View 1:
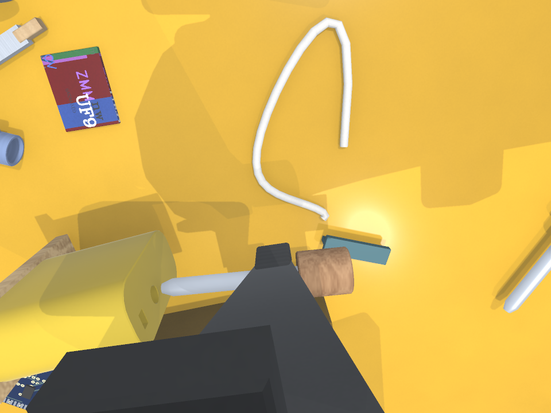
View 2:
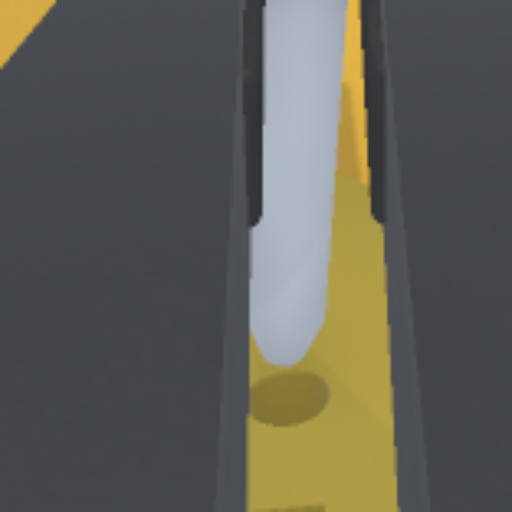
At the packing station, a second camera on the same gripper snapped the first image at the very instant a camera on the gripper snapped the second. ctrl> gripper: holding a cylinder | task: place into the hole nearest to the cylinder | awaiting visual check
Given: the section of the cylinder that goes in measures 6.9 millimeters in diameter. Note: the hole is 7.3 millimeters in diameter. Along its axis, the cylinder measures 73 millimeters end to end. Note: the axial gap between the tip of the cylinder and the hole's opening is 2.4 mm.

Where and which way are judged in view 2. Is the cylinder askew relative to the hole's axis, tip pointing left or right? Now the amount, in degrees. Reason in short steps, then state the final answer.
Tip at (282, 351)
30 mm back along its center line: (300, 58)
If it were straight, that would be at (239, 58)
The difference has a component of 60.0 px right
At about 12.48 px/mm, that's 60.0 / 12.48 = 4.8 mm
Its tail end leans asin(4.8 / 30) = 9° that way, so its tip points left
Final answer: Left, 9°
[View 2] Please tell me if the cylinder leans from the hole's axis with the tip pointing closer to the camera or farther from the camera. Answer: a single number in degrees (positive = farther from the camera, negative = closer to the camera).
+1
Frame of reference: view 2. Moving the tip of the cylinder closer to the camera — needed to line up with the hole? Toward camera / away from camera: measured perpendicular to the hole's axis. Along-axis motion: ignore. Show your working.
View 2: tip at (282, 351), hole at (287, 397)
View 1: tip at (162, 288), hole at (154, 294)
Let g be the gap along the axis, d the offset away from view 2's camera, and s the offset to the right in view 2
s ≈ 0.2 mm
In view 2 it looks 3.9 mm out along the axis: 0.76 g + 0.65 d = 3.9
In view 1 it looks -1.6 mm across the axis (down is positive): -0.56 d + 0.83 s = -1.6
Solving: g = 2.4 mm, d = 3.2 mm
Final answer: Yes
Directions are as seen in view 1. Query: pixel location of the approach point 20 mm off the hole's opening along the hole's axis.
(204, 281)
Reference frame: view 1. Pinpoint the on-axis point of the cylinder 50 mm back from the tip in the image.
(290, 275)
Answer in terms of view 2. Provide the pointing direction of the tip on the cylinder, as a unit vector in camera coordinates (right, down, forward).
[-0.06, 0.89, 0.45]
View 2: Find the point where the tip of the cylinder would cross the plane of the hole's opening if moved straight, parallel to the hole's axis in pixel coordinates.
(286, 372)
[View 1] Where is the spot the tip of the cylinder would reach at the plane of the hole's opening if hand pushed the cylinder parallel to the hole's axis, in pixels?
(156, 289)
